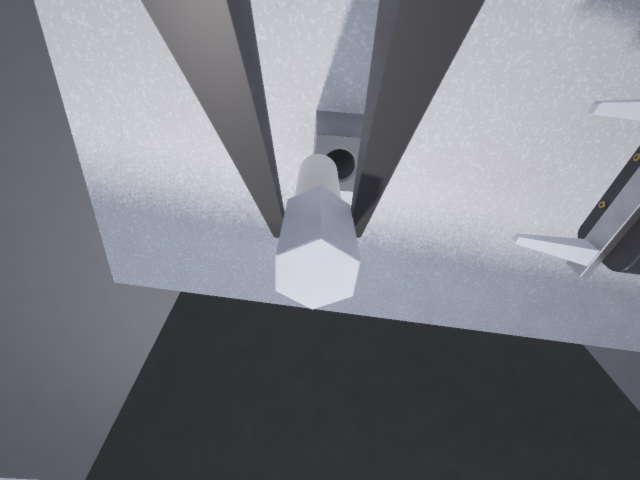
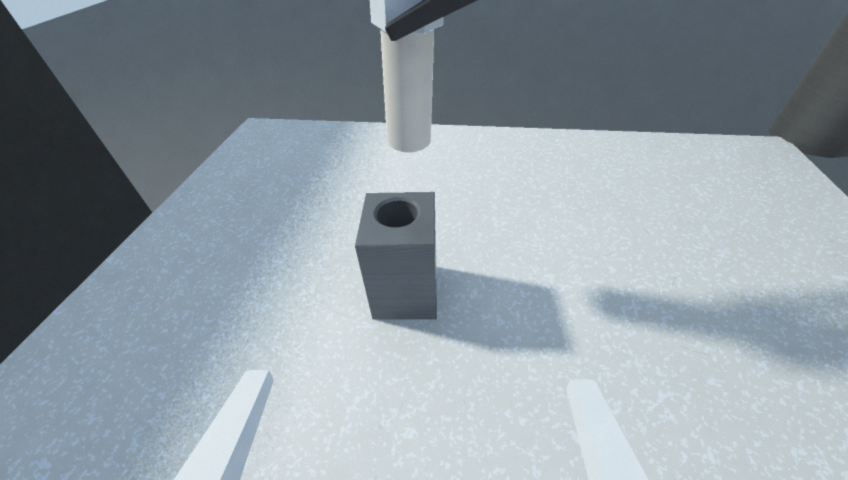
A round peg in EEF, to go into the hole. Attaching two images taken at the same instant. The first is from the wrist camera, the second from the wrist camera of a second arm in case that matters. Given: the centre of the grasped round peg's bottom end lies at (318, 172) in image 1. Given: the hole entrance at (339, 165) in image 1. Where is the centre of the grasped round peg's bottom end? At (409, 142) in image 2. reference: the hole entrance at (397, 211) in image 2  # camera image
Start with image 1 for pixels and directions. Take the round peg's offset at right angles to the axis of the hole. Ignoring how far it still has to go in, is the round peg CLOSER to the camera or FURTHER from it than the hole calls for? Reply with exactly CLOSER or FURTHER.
CLOSER
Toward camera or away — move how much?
12.1 mm away from the camera.
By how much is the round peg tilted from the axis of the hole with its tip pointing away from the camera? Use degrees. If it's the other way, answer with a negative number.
+3
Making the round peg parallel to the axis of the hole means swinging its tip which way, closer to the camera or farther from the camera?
closer
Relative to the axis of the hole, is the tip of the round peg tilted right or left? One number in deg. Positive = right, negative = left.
0
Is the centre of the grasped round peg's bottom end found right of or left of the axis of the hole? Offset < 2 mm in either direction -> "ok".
left
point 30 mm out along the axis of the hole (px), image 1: (342, 182)
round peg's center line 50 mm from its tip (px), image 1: (317, 208)
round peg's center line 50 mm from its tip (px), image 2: (407, 46)
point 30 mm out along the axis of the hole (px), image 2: (392, 169)
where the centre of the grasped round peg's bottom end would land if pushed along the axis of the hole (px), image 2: (412, 193)
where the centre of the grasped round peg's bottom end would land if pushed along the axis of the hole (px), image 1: (317, 152)
